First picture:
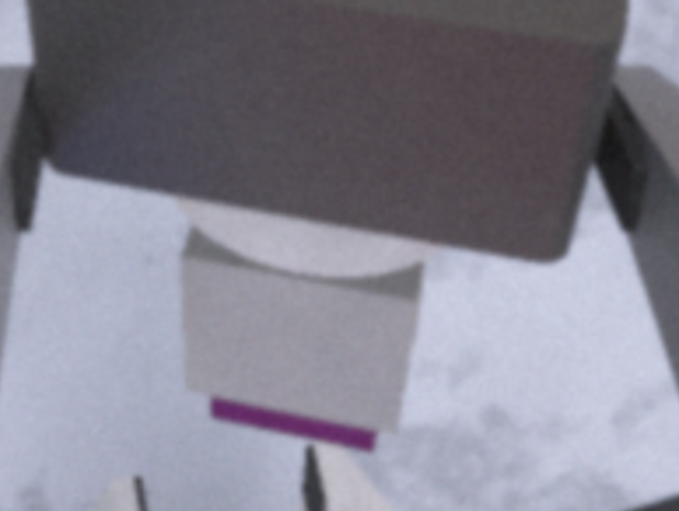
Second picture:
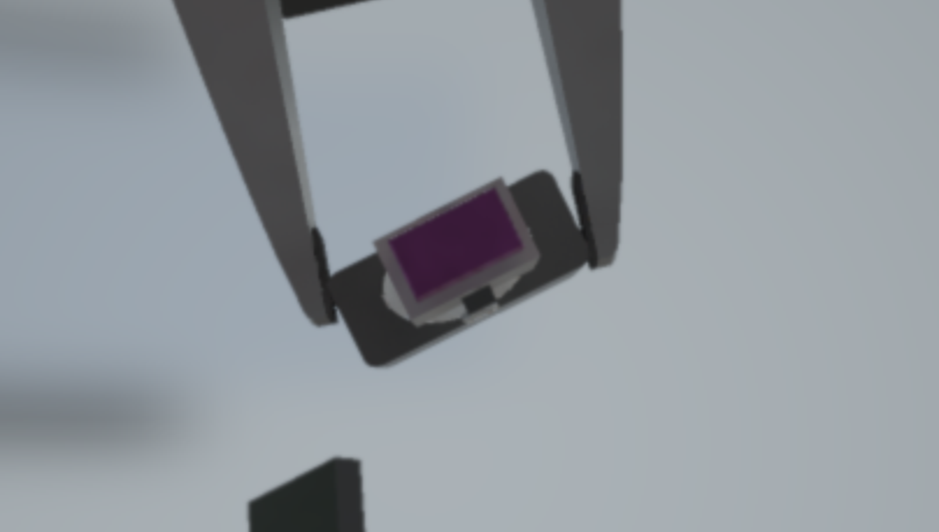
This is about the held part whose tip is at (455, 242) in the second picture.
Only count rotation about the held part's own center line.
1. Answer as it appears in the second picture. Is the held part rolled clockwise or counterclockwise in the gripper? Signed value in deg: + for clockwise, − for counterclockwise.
-15
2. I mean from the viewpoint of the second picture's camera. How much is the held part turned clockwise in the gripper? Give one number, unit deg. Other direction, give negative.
-15
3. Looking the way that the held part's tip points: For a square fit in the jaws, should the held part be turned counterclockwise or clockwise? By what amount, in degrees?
counterclockwise, 15°
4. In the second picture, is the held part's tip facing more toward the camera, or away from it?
toward
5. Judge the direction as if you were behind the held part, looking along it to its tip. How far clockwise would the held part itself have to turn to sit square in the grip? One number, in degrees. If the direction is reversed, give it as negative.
-15
